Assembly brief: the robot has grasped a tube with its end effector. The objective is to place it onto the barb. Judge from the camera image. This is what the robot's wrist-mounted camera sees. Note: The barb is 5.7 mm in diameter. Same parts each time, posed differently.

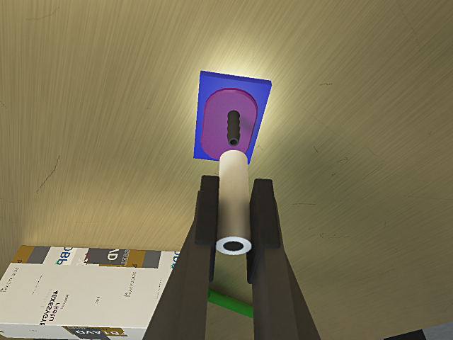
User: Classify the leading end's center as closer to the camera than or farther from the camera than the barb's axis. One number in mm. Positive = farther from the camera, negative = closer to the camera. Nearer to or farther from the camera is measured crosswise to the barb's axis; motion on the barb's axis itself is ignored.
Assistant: 0.0

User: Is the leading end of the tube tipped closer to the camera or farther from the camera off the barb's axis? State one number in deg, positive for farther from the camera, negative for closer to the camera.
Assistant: 0

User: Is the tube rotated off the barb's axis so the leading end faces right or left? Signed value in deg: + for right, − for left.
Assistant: 0

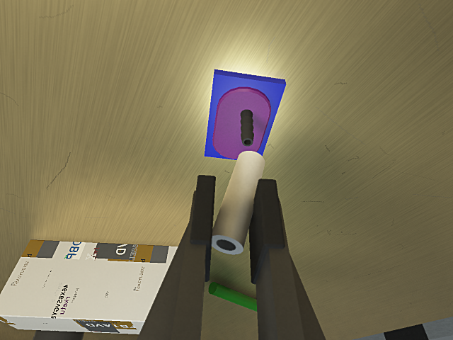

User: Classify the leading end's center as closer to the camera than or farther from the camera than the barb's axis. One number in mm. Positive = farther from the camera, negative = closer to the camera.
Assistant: -0.2

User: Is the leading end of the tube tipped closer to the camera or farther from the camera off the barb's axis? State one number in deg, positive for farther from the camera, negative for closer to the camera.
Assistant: 2

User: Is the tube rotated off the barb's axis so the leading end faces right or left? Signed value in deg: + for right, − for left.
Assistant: 14

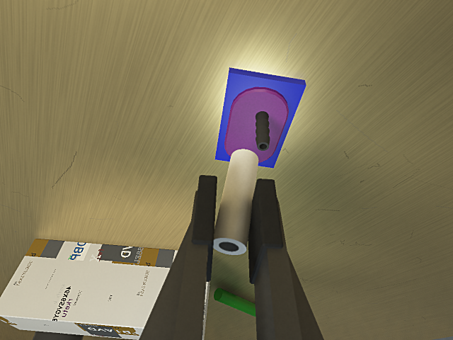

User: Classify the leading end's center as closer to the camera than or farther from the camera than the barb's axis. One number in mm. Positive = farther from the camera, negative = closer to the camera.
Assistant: 2.9

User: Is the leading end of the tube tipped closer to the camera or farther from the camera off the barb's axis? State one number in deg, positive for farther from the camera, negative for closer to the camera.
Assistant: -1

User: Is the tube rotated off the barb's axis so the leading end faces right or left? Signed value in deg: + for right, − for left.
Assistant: 6

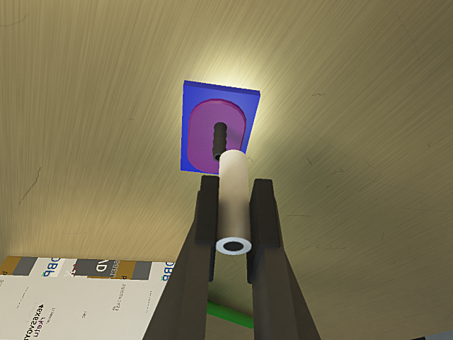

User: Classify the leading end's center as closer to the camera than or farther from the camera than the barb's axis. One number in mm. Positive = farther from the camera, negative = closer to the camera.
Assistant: 0.6

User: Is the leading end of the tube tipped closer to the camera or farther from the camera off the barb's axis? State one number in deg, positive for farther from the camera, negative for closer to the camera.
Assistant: -1

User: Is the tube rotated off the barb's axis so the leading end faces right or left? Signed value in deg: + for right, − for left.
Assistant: 0
